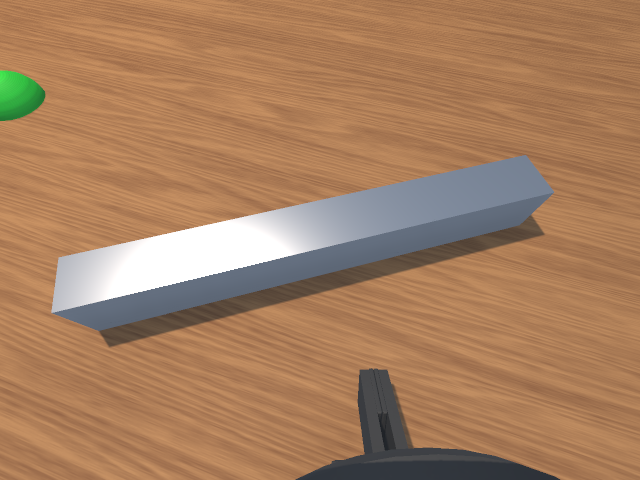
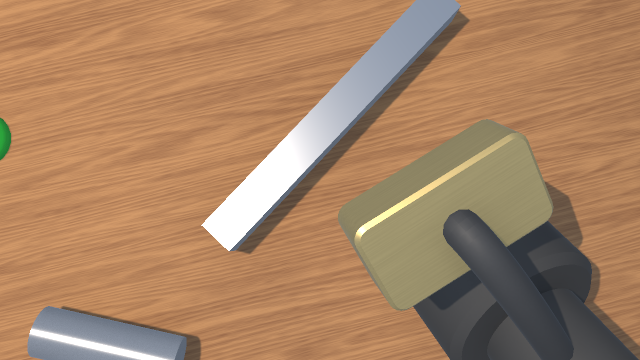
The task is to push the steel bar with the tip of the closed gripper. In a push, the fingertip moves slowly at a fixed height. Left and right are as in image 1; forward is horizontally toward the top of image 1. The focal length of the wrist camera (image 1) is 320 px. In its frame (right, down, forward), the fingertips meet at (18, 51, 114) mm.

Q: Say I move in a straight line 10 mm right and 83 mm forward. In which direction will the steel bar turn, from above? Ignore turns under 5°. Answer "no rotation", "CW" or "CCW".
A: CCW

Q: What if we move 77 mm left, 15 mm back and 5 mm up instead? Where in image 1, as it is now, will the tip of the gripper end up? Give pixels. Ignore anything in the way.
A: (135, 434)

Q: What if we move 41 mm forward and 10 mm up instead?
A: (367, 268)
